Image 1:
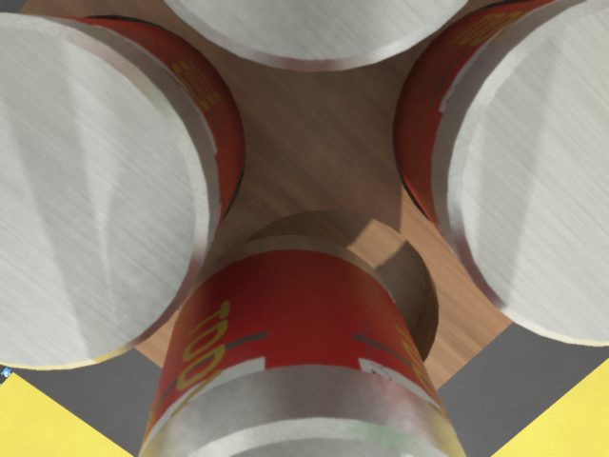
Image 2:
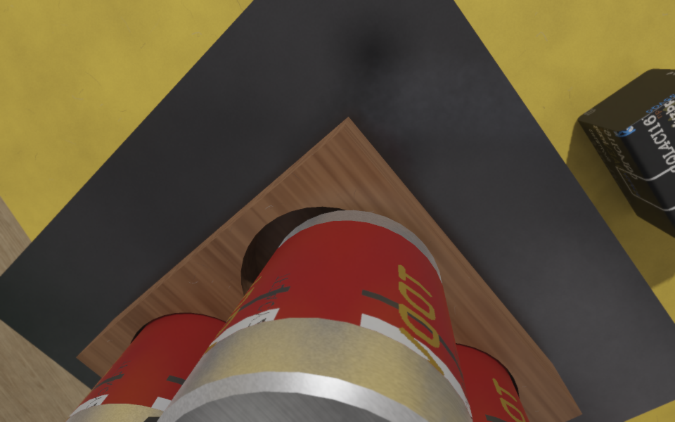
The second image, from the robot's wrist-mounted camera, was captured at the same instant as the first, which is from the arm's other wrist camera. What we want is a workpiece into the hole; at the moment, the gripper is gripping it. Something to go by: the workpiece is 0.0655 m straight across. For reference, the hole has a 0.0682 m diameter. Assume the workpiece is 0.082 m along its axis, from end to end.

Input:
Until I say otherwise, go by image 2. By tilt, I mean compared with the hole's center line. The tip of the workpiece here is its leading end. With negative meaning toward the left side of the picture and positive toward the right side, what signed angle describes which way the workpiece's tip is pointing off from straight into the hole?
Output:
+4°
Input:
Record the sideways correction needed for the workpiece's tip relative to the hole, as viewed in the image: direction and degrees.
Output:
Left, 4°
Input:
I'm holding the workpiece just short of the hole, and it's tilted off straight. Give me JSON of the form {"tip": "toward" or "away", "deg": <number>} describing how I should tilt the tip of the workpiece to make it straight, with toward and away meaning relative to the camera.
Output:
{"tip": "toward", "deg": 2}
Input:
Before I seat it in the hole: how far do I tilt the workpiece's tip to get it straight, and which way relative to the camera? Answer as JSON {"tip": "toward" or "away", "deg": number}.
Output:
{"tip": "toward", "deg": 2}
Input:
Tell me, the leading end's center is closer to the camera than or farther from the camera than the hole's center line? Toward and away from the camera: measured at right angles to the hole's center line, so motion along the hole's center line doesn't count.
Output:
closer
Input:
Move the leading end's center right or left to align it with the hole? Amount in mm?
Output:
left, 11.1 mm
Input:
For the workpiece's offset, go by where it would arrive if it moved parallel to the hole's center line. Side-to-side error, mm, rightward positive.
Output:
11.1 mm
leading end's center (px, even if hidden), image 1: (288, 336)
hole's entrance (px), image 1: (325, 319)
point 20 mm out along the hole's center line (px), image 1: (328, 352)
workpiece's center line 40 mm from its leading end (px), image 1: (295, 425)
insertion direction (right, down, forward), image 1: [-0.02, -0.30, 0.95]
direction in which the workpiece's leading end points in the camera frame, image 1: [-0.08, -0.34, 0.94]
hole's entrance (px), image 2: (325, 286)
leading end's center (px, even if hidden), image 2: (353, 289)
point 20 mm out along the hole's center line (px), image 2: (318, 318)
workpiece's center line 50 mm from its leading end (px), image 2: (333, 389)
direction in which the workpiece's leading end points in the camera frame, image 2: [0.14, -0.33, 0.93]
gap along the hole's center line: 4.4 mm
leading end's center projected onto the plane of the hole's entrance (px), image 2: (354, 283)
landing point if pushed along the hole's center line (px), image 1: (288, 329)
